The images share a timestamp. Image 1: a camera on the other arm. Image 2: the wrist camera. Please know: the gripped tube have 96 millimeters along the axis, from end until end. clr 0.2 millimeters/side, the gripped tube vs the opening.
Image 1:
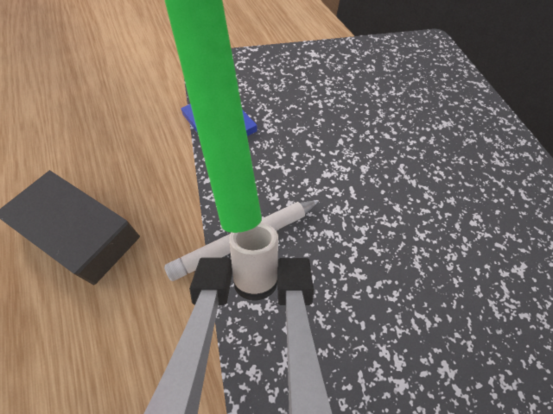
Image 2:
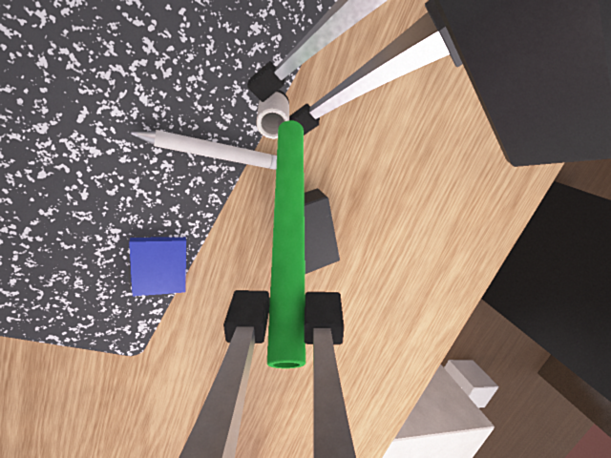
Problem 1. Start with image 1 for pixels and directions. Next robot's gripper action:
Tilt the gripped tube's back end 7° right and 10° towards the camera, pivoting on its tip. Shift the gripped tube 3.3 mm right and 8.7 mm away from the camera. Then push it straight in.
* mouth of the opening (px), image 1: (253, 236)
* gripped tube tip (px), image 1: (241, 221)
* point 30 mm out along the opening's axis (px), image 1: (250, 149)
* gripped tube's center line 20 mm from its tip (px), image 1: (226, 149)
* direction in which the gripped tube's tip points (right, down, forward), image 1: [0.13, 0.89, 0.44]
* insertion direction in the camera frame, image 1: [-0.02, 0.81, 0.58]
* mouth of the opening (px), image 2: (272, 124)
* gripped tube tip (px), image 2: (290, 130)
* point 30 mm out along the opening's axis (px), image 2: (270, 160)
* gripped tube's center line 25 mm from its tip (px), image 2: (289, 174)
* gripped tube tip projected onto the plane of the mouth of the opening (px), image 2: (290, 116)
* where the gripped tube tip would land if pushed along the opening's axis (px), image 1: (244, 256)
